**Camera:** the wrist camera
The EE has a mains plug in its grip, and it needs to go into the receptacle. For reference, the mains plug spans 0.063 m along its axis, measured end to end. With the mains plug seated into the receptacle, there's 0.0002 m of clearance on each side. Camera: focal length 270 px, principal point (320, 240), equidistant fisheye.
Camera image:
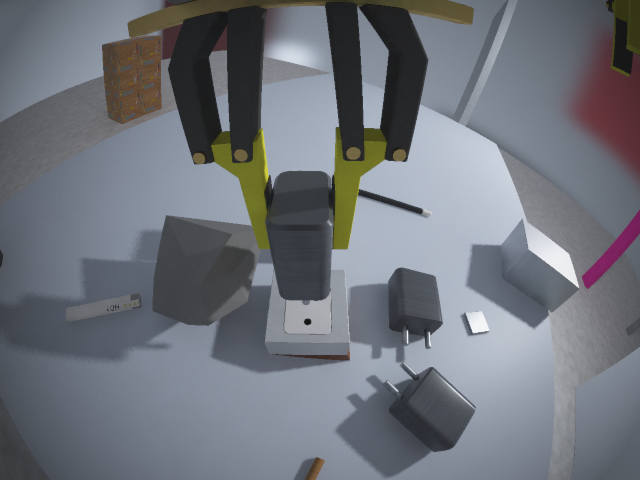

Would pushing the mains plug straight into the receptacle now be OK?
Yes. It's lined up and straight, so slide it straight in.
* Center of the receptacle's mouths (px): (308, 308)
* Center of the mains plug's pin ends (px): (306, 287)
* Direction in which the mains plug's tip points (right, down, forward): [0.00, 0.70, 0.71]
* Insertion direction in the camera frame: [0.00, 0.70, 0.71]
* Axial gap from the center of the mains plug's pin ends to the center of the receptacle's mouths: 22.8 mm
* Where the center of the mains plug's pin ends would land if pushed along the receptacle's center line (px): (308, 308)
